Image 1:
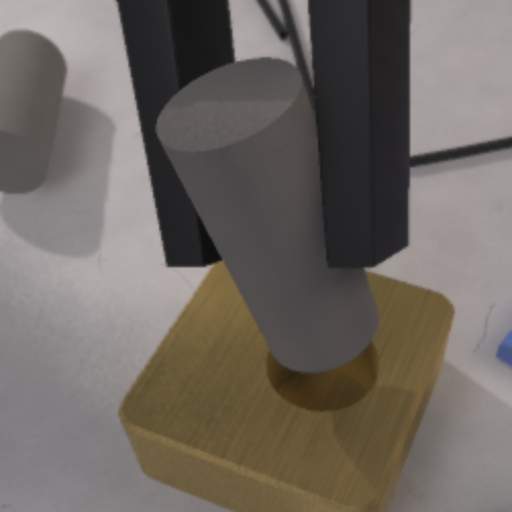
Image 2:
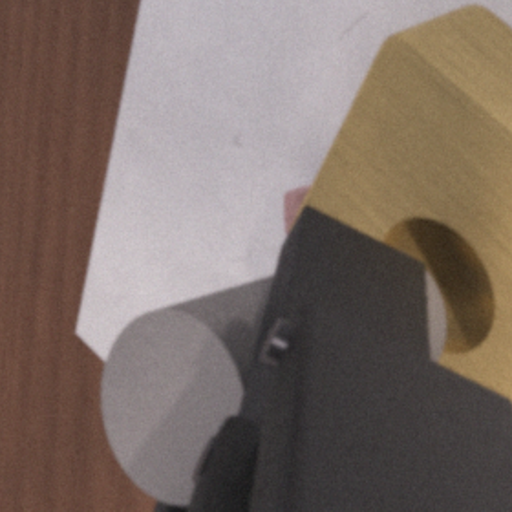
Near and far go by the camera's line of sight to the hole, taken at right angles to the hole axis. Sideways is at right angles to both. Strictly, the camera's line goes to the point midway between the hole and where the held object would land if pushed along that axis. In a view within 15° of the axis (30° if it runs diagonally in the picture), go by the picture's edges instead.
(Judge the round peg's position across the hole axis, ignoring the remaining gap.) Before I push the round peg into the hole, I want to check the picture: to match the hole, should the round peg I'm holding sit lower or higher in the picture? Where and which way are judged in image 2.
lower

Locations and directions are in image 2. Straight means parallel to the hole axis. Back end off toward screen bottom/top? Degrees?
Toward screen top, 7°

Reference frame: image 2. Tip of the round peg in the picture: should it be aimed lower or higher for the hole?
higher

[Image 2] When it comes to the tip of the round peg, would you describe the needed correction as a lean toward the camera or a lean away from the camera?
Toward

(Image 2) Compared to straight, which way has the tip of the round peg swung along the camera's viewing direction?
Away from the camera
